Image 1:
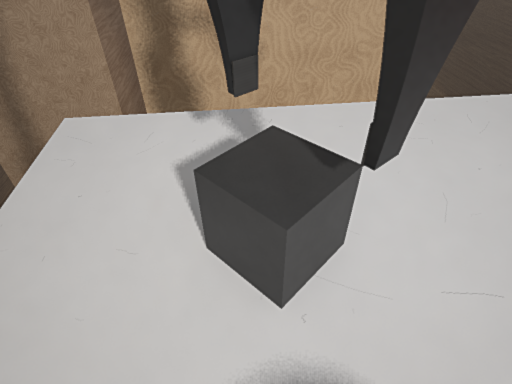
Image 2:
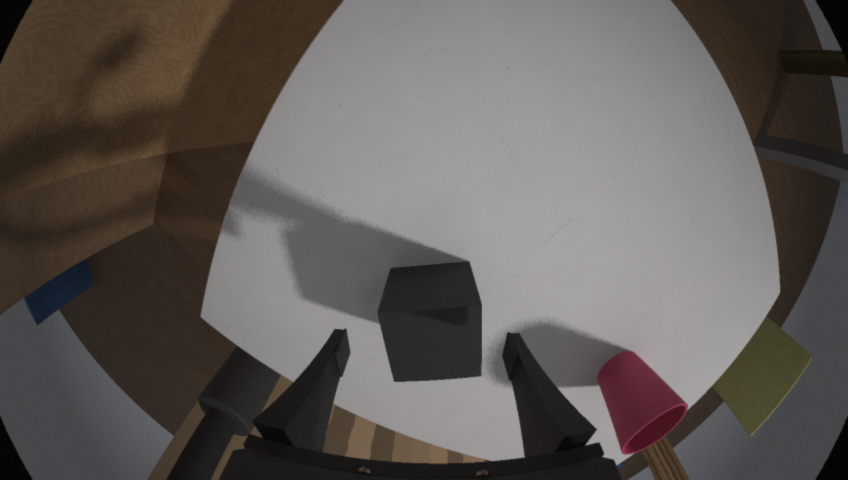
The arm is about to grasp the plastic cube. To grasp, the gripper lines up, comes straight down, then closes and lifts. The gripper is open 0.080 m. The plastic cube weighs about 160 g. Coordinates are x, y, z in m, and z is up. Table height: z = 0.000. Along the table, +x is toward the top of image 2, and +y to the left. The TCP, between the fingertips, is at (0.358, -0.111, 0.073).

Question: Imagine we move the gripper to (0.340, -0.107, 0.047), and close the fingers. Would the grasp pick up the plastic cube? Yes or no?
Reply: Yes
